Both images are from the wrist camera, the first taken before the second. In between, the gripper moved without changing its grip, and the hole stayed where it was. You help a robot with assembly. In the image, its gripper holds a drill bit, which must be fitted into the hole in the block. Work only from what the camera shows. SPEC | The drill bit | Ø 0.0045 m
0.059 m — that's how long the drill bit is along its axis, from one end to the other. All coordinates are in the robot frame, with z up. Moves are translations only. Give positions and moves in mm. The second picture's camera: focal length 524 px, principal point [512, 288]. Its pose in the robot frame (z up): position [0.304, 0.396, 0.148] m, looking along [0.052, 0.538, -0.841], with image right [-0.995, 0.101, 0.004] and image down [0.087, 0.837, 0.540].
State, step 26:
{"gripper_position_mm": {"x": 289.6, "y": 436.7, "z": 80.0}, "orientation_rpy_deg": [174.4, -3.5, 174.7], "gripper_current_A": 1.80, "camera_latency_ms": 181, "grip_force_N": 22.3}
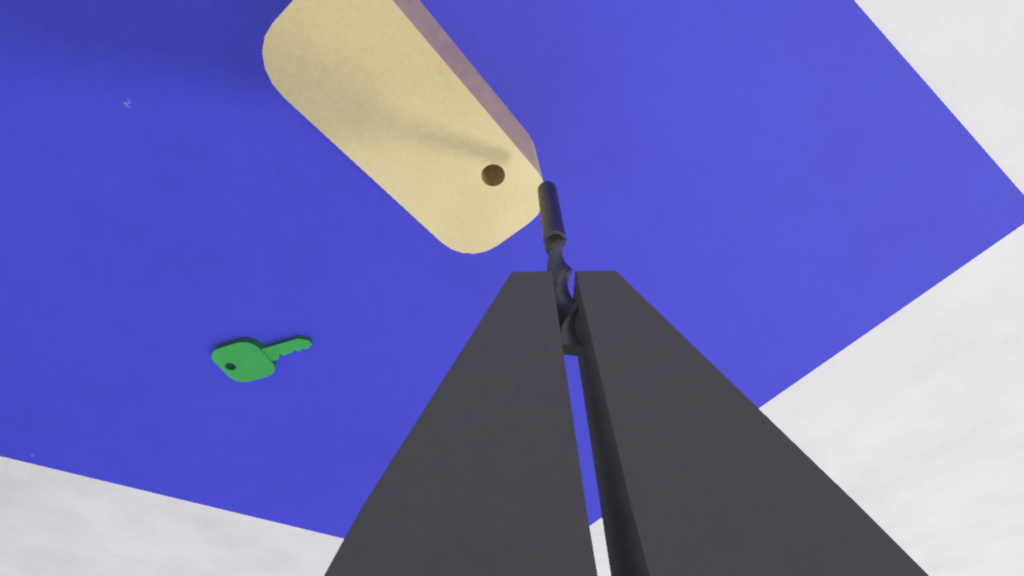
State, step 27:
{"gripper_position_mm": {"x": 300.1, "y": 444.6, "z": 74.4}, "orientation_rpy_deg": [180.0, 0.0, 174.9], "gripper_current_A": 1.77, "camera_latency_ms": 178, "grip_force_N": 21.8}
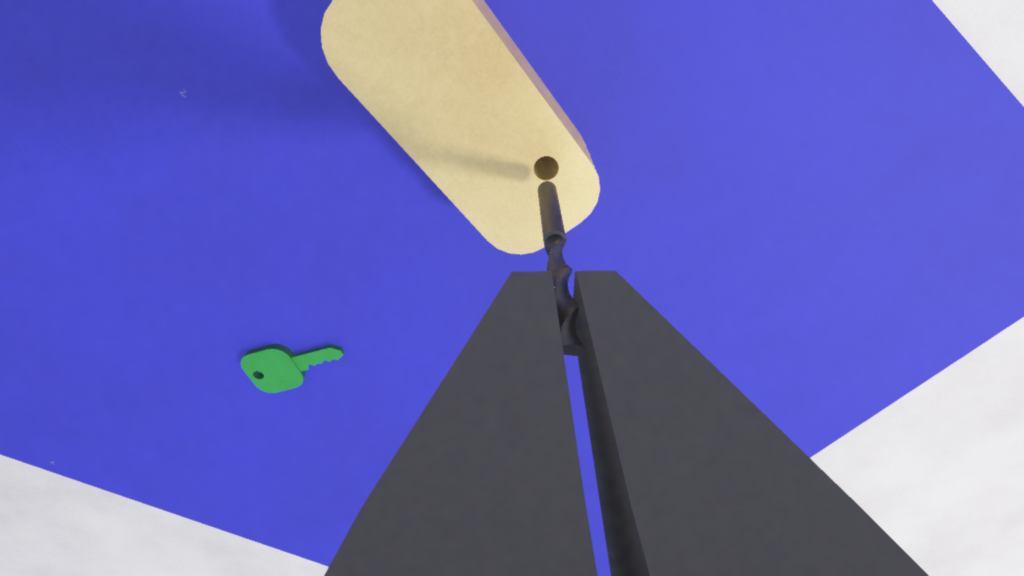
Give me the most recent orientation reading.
[180.0, 0.0, 174.9]
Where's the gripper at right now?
{"x": 300.1, "y": 444.6, "z": 74.4}
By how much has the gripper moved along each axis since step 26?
{"x": 10.5, "y": 7.9, "z": -5.6}
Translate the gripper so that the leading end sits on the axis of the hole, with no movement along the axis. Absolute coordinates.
{"x": 299.7, "y": 442.2, "z": 74.4}
